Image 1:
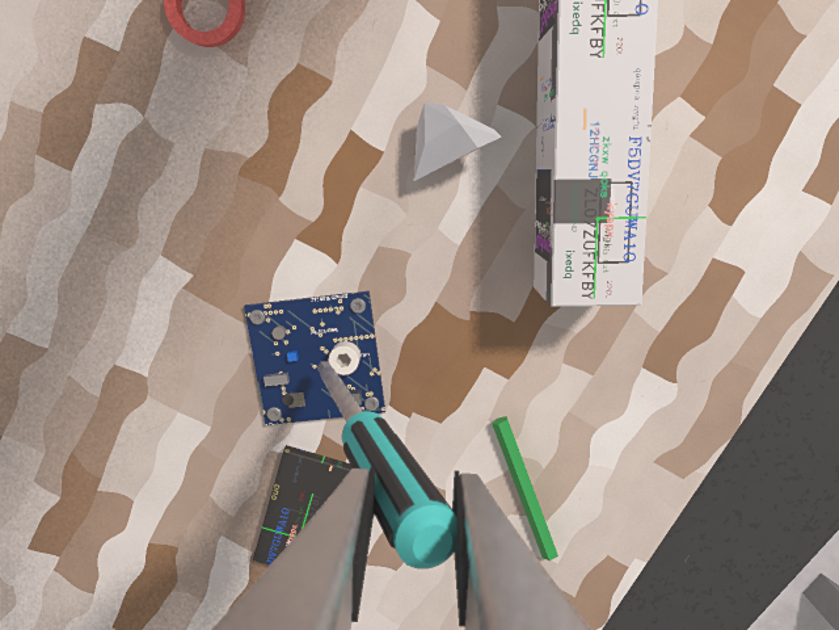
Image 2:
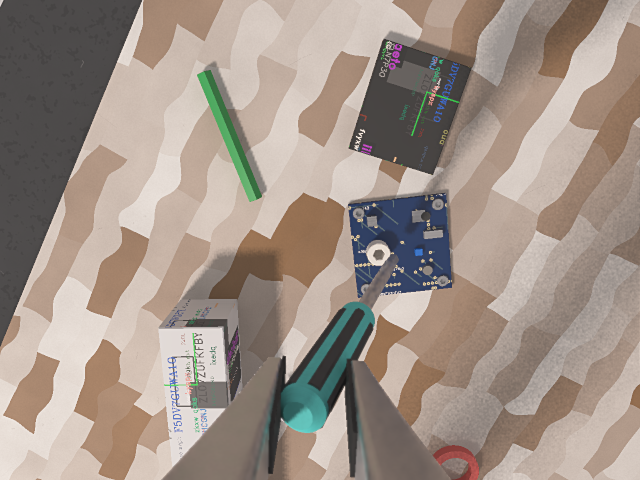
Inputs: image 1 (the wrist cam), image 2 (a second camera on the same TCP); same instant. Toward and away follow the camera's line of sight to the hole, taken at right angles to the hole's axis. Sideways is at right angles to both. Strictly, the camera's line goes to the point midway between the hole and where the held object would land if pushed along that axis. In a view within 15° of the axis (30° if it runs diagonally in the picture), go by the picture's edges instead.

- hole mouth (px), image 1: [343, 360]
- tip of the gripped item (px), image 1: [324, 367]
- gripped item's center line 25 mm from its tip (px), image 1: [334, 383]
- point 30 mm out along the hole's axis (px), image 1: [333, 382]
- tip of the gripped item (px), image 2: [393, 258]
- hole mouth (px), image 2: [379, 254]
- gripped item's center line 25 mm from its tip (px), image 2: [384, 273]
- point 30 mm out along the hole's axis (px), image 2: [385, 270]
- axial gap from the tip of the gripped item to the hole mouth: 9 mm
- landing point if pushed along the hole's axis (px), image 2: [391, 254]
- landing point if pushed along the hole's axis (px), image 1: [327, 361]
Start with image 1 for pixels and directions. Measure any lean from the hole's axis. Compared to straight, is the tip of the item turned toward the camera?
No
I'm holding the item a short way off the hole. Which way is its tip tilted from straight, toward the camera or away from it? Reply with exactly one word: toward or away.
away
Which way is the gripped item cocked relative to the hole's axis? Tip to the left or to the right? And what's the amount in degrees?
15° left
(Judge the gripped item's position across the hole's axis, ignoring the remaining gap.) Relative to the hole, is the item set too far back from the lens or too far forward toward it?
Too far back from the lens, 3 mm.
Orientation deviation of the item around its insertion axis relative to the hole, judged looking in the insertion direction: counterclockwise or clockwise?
clockwise
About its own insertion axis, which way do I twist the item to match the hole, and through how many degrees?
Counterclockwise, through 9 degrees.
